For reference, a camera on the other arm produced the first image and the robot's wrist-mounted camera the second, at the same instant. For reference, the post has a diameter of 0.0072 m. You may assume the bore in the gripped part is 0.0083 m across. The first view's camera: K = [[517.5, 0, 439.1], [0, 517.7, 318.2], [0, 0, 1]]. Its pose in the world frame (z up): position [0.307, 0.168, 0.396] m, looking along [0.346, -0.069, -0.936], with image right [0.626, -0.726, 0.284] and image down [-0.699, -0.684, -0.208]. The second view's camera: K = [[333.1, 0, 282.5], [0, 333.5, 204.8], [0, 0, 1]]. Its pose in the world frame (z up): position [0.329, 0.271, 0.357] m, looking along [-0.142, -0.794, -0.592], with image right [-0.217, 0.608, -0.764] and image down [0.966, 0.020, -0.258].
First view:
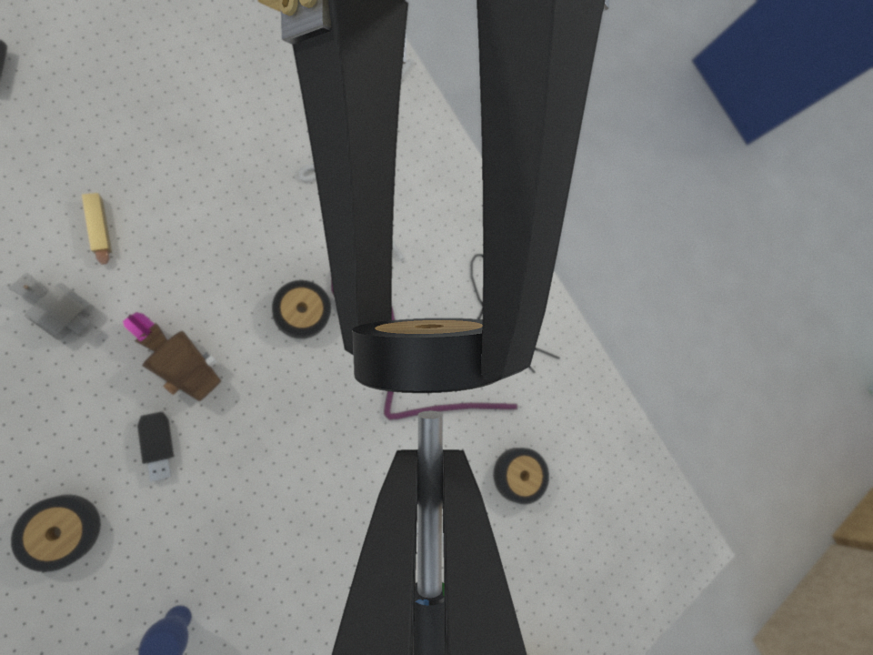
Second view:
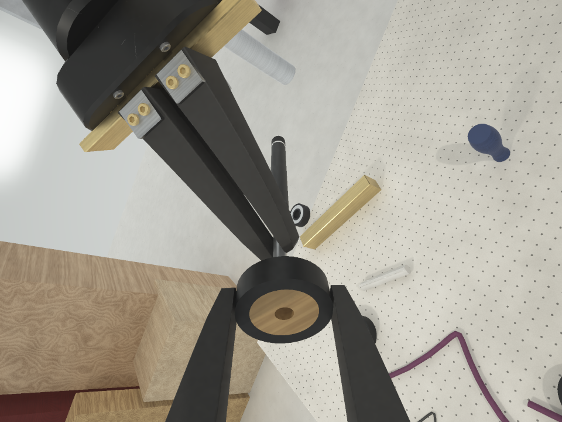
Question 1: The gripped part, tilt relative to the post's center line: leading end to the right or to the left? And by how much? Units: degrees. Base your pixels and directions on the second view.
2 deg left
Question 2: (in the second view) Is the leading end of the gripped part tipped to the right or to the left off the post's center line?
Left
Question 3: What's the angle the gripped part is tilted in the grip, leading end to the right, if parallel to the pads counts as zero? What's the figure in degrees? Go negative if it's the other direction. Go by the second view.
-2
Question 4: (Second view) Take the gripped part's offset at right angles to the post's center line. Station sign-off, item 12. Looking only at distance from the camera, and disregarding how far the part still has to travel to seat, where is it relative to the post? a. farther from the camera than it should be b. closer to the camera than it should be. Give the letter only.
a
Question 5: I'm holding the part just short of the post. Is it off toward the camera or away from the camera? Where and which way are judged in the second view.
It's off away from the camera.
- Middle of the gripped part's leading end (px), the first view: (430, 374)
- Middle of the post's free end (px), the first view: (430, 414)
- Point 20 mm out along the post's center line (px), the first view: (430, 344)
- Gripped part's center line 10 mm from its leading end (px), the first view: (429, 339)
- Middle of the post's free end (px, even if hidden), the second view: (280, 270)
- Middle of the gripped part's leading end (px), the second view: (282, 289)
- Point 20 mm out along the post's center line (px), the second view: (280, 303)
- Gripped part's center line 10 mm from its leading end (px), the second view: (283, 306)
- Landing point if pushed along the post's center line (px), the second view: (282, 271)
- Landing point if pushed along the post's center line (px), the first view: (430, 413)
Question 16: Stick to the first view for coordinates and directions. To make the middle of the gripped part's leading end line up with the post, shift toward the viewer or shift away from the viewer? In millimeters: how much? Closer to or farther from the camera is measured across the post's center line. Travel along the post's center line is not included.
1.3 mm toward
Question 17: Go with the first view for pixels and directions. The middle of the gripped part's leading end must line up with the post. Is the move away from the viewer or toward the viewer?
Toward
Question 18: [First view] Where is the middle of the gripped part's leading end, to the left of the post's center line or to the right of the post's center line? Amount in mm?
0.1 mm left
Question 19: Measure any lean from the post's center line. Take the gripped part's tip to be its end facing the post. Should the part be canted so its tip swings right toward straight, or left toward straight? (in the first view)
Left
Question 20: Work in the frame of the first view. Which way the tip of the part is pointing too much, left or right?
It points too much to the right.
